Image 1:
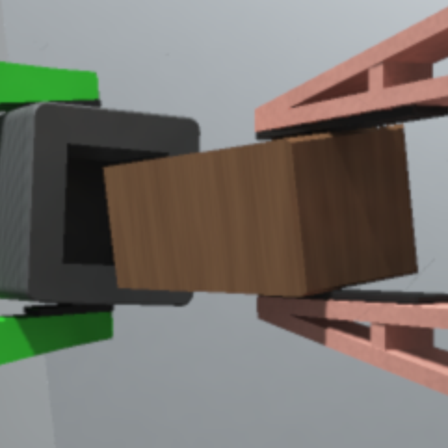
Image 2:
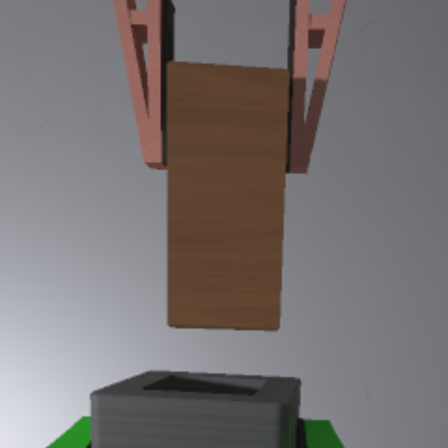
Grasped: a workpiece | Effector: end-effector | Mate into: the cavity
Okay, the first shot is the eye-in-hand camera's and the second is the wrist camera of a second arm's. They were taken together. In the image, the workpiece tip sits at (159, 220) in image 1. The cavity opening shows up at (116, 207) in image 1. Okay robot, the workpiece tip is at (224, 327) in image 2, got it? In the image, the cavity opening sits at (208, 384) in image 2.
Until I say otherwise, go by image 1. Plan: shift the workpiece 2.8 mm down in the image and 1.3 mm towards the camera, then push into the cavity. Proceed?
No. That move goes the wrong way. Roll the workpiece 11 deg clockwise, as seen from its back end. Move the workpiece 2.8 mm up in the image and 1.3 mm towards the camera. Then push it straight in.
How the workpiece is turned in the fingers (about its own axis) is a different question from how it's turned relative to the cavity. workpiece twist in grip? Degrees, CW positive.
-7°
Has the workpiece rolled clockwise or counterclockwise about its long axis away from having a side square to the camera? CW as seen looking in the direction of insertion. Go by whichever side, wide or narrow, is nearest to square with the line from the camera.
Counterclockwise
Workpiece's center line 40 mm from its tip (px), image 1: (337, 209)
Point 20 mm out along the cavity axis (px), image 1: (184, 201)
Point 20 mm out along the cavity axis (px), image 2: (209, 279)
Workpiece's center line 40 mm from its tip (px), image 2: (228, 105)
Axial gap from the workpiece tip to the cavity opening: 11.1 mm
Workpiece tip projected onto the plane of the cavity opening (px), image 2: (223, 383)
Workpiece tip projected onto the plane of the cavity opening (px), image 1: (123, 222)
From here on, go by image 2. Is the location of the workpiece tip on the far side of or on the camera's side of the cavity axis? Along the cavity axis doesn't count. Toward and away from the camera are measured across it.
Far side
